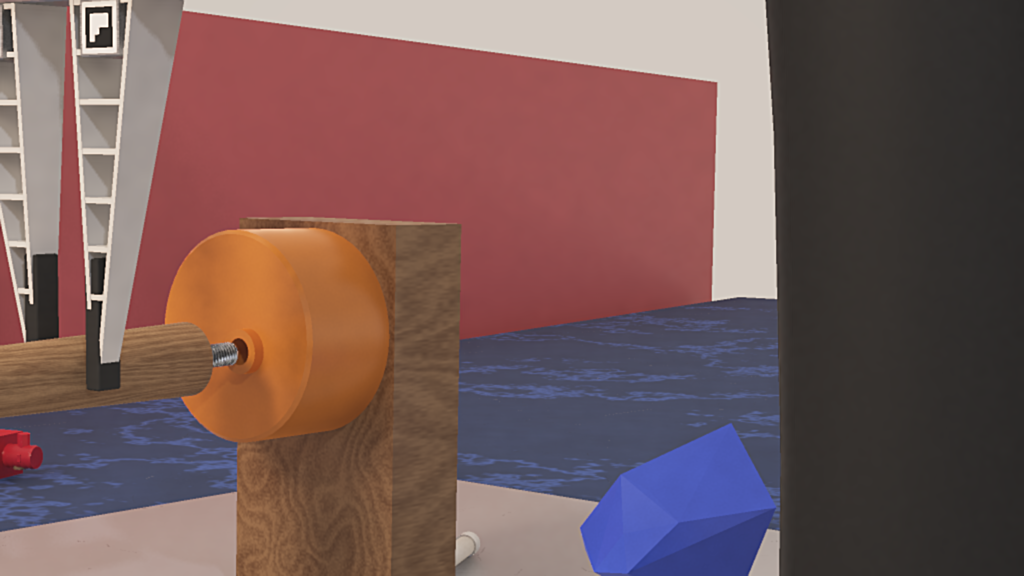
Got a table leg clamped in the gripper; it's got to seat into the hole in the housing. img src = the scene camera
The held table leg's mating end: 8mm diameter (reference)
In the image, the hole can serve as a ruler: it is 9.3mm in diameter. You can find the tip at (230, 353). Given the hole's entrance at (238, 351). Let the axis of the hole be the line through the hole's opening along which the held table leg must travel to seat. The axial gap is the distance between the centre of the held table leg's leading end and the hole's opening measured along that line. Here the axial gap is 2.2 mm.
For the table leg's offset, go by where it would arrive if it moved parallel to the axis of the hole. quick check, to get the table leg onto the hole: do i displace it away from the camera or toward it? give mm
toward the camera, 1.8 mm
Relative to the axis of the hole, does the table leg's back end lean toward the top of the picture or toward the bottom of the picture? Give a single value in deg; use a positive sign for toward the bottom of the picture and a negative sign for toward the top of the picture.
1
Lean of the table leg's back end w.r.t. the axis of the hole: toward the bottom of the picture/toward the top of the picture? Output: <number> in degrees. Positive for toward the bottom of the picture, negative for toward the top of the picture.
1
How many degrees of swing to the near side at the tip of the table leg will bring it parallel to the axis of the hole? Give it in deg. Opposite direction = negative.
1
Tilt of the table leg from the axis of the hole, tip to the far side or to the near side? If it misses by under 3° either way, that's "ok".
ok
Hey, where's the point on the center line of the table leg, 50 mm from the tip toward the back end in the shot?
(116, 367)
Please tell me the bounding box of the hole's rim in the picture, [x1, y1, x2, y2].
[229, 338, 248, 365]
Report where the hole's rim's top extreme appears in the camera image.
(237, 338)
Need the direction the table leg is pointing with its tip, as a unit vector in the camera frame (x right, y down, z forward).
[0.60, -0.06, 0.80]
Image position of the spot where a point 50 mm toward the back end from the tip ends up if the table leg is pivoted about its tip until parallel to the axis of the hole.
(114, 364)
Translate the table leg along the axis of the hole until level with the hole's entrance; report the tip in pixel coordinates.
(235, 353)
